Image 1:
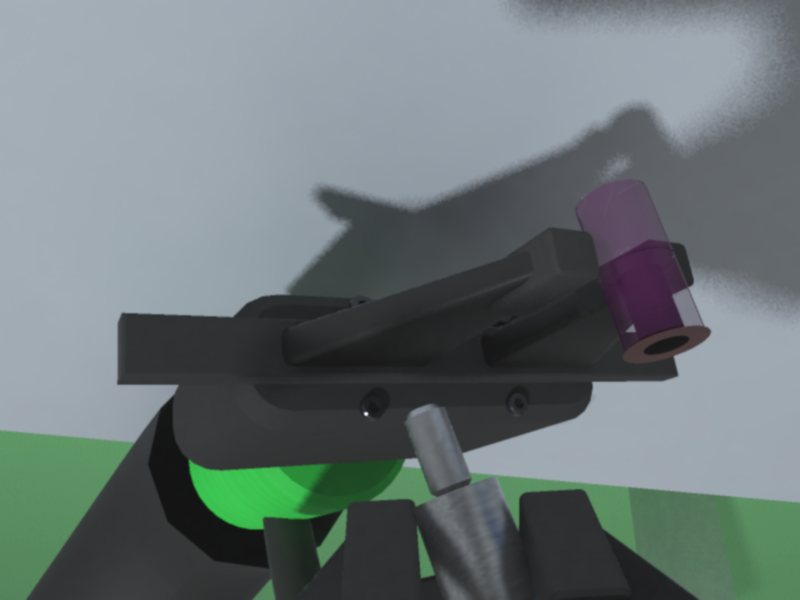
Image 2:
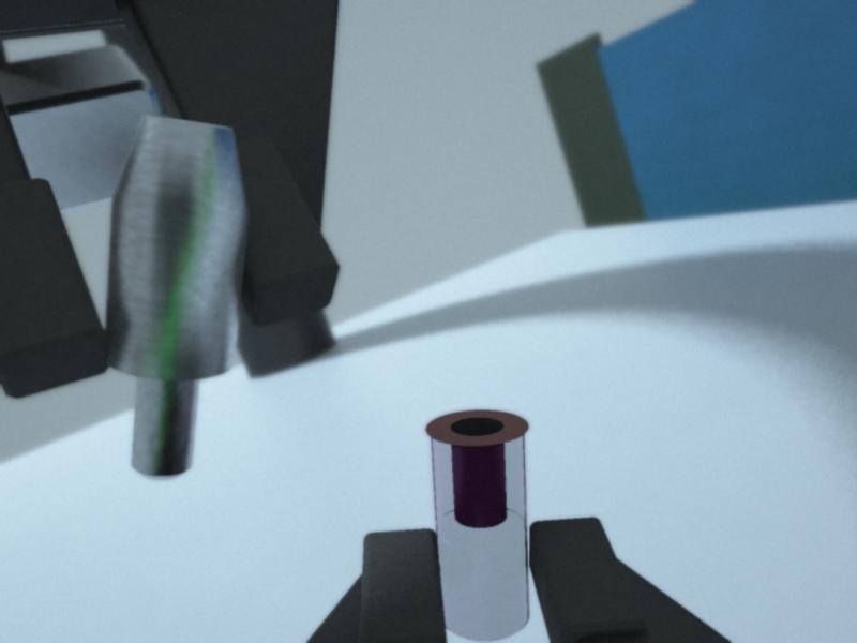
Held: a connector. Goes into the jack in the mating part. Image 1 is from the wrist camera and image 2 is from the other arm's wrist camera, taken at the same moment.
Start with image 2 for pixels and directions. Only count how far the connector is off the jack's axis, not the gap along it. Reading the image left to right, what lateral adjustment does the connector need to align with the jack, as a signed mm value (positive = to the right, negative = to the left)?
+32.3 mm
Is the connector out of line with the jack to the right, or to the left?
left
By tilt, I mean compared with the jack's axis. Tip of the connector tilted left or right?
Left
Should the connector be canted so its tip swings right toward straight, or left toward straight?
Right
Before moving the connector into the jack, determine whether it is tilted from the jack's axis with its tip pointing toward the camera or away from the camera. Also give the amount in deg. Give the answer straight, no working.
3.2° away
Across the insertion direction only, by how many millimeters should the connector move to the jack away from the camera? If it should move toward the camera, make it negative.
+11.0 mm
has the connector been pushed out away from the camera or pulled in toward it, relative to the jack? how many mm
pulled in toward the camera, 11.0 mm
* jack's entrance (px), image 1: [666, 345]
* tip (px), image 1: [422, 409]
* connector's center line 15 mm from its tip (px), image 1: [466, 524]
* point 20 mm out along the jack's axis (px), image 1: [723, 493]
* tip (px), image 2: [161, 471]
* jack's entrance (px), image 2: [477, 426]
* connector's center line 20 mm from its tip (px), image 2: [177, 261]
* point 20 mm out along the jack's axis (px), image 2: [469, 251]
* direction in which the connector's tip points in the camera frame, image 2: [-0.15, 0.96, 0.23]
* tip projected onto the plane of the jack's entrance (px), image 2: [165, 500]
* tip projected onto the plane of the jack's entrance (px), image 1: [417, 387]
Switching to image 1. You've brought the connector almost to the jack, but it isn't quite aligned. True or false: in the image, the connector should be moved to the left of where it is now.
False
